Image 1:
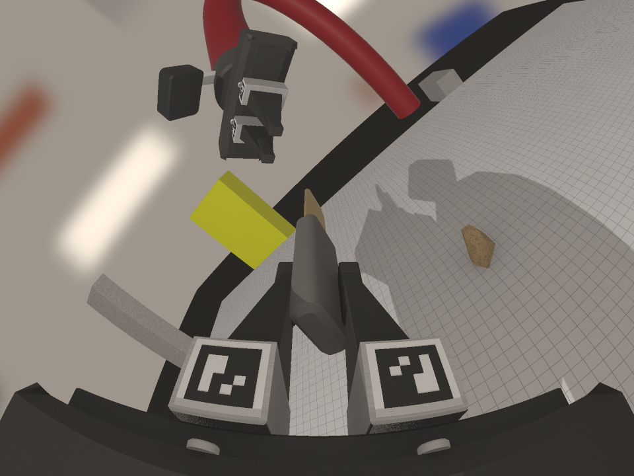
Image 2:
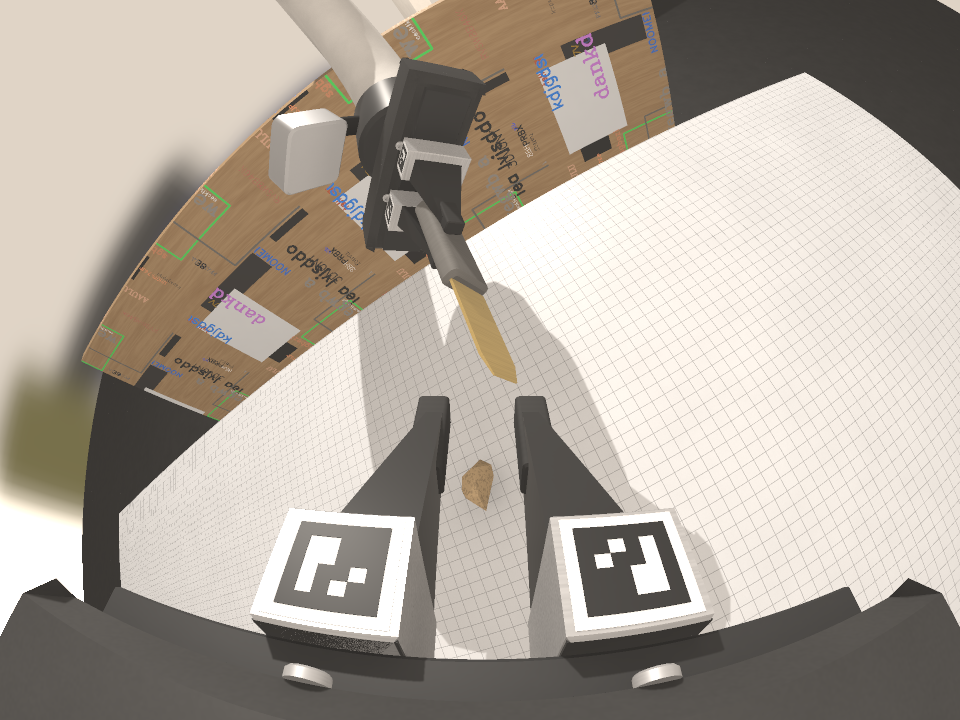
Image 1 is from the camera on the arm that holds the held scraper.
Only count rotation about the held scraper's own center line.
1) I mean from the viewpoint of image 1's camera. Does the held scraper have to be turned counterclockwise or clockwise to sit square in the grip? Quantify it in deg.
Clockwise, 29 deg
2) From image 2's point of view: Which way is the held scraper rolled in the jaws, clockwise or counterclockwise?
Clockwise
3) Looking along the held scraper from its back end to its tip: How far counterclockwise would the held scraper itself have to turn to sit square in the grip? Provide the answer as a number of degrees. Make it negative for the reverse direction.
-29
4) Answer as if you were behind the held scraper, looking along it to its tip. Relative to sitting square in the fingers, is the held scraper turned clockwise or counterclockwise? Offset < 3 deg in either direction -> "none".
Counterclockwise
